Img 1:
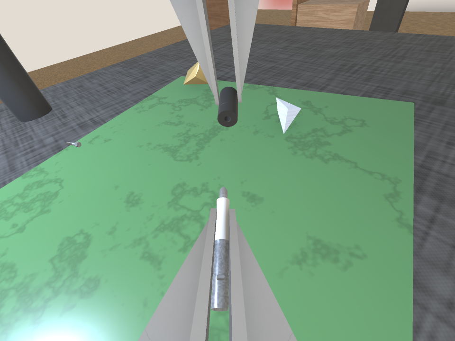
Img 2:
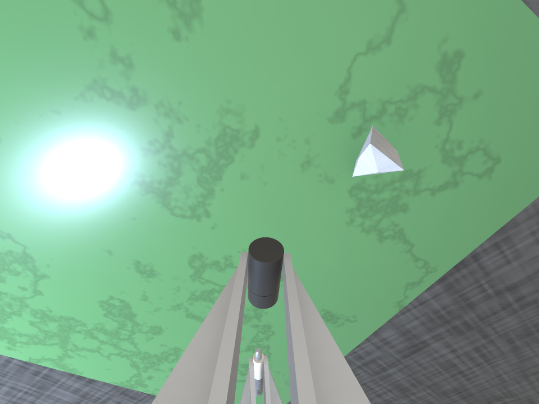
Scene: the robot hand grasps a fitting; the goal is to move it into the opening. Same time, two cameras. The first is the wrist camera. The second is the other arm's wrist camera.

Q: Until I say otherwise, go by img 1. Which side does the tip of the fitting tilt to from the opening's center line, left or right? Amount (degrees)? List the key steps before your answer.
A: Tip at [223, 188]
50 mm back along its center line: [220, 271]
If it were straight, that would be at [218, 272]
The difference has a component of 2.1 px right
At about 2.05 px/mm, that's 2.1 / 2.05 = 1.0 mm
Its back end leans asin(1.0 / 50) = 1° that way, so its tip points left
Final answer: left, 1°
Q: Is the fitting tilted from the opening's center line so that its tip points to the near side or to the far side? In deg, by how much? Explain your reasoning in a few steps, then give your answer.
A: If it were straight, the fitting would be seen about 56° from end-on
It's seen about 53° from end-on
Its back end leans 56 - 53 = 3° to the near side, so its tip points to the far side
Final answer: far side, 3°
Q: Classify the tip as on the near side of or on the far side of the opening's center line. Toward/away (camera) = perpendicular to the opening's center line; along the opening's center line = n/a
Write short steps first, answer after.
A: Img 1: tip at [223, 188], opening at [227, 118]
Img 2: tip at [258, 350], opening at [263, 294]
Let g be the gap along the axis, d the offset away from img 1's camera, and s the offset to the right in img 1
s ≈ 0.0 mm
In img 1 it looks 43.1 mm out along the axis: 0.61 g + 0.79 d = 43.1
In img 2 it looks 37.0 mm out along the axis: 0.57 g - 0.8 d - 0.18 s = 37.0
Solving: g = 67.9 mm, d = 2.1 mm
Final answer: far side
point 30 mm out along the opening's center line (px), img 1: [226, 144]
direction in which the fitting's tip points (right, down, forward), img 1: [0.02, -0.75, 0.66]
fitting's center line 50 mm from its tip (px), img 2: [258, 382]
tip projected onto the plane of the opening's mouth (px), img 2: [262, 291]
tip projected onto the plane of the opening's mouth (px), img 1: [227, 120]
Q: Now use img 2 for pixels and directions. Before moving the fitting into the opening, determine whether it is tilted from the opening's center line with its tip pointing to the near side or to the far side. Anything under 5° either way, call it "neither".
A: neither
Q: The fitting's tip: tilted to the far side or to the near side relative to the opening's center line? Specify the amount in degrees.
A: far side, 2°
